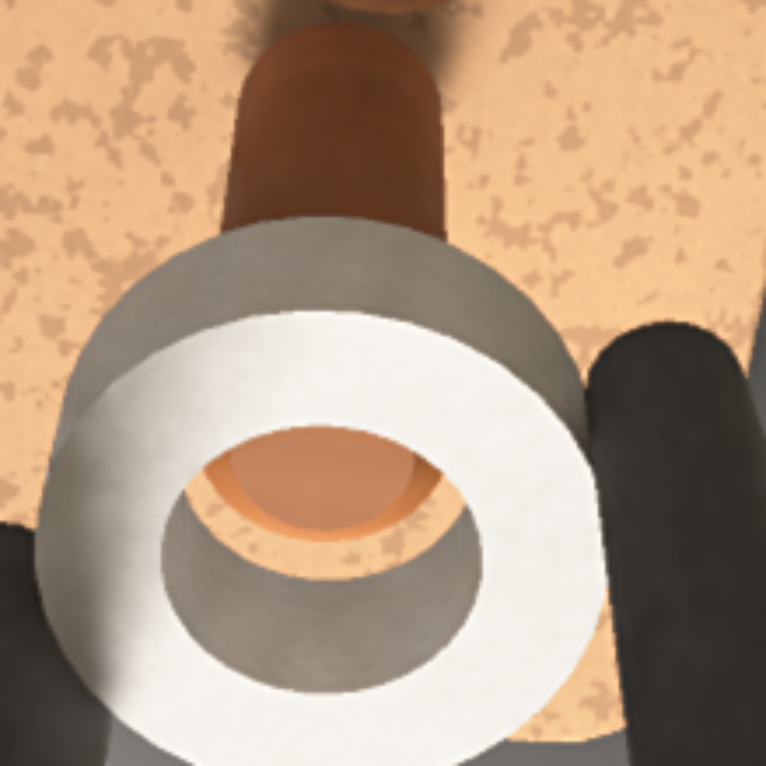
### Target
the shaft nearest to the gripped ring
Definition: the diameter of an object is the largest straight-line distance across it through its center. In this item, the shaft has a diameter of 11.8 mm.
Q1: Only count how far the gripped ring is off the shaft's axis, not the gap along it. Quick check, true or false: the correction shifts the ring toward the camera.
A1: False
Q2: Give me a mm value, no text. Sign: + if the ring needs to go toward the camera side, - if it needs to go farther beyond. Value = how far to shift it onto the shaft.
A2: -5.3
